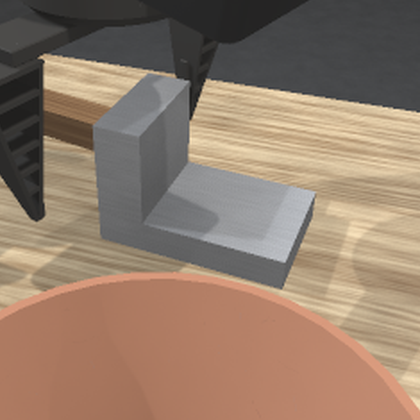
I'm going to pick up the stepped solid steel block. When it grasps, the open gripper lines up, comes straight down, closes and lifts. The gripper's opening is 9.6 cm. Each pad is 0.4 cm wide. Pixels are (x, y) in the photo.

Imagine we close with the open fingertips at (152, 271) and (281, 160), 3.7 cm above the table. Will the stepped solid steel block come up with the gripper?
No.
